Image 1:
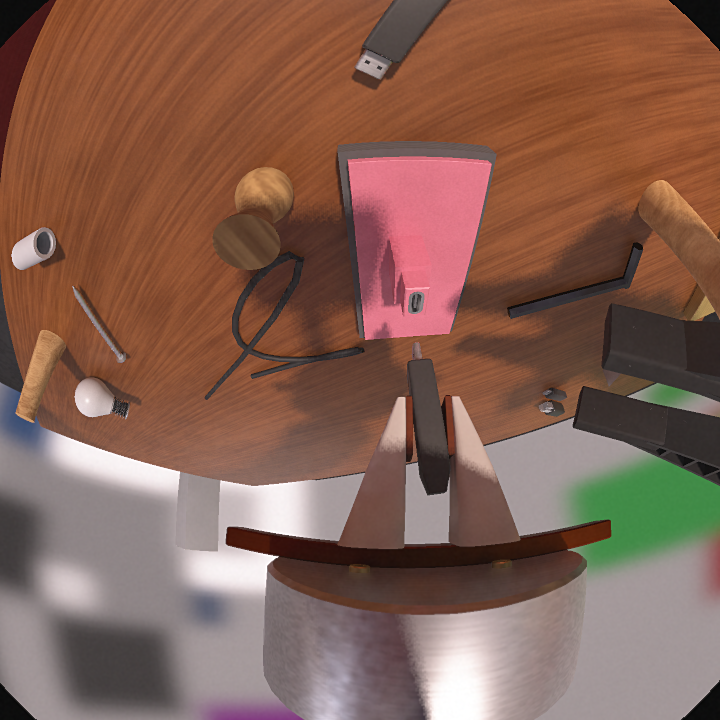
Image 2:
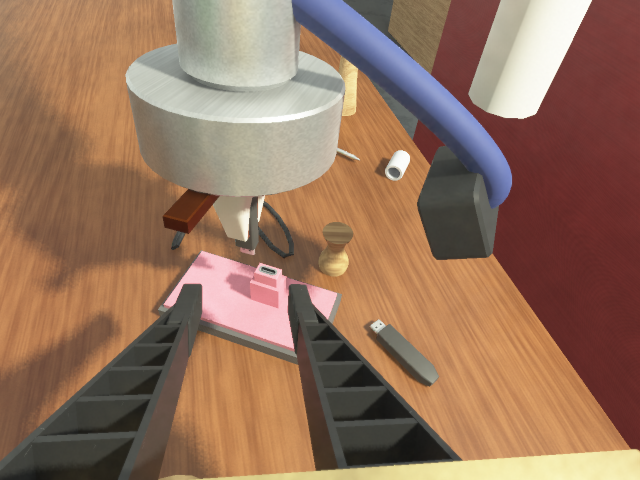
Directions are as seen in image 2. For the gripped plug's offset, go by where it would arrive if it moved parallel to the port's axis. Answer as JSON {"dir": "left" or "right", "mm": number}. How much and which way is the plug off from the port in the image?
{"dir": "left", "mm": 10}
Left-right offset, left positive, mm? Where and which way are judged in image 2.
10 mm
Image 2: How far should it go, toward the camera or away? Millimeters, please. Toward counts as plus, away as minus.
+6 mm
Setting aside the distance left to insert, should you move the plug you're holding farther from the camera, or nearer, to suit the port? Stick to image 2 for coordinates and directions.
Nearer
